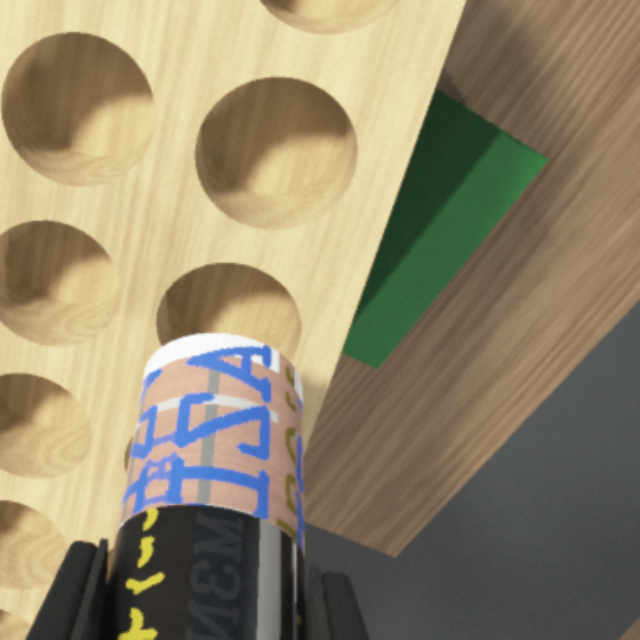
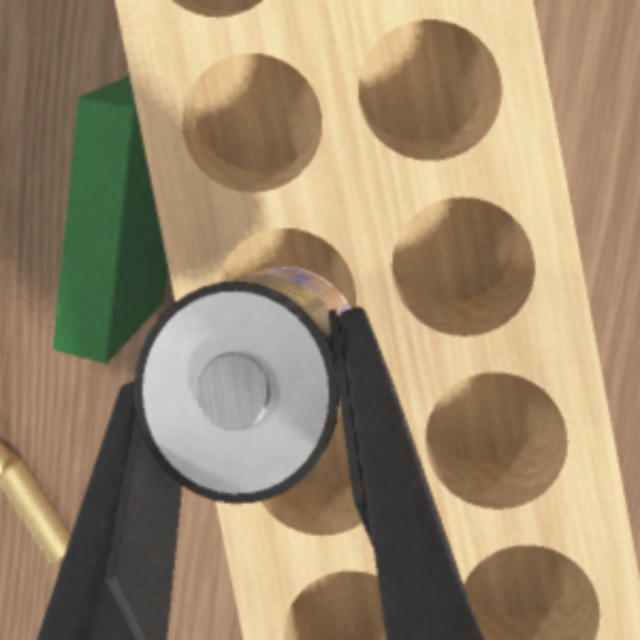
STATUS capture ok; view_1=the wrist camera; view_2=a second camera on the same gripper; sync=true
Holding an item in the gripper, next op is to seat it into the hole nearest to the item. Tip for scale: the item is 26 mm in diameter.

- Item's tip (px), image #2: (286, 344)

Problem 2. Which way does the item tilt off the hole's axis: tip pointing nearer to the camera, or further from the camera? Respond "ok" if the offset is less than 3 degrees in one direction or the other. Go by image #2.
Further

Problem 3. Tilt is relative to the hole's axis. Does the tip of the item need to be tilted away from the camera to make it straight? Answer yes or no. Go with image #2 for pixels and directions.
no
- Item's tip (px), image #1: (221, 384)
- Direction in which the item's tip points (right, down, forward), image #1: [0.15, -0.65, 0.74]
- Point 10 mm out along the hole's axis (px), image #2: (284, 316)
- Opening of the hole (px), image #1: (227, 327)

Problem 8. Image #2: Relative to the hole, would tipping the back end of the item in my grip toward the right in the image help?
Yes
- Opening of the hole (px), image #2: (286, 296)
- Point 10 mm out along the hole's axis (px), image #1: (225, 355)
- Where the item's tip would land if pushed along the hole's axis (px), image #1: (226, 322)
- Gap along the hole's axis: 20.4 mm
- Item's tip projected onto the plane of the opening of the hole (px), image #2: (289, 301)
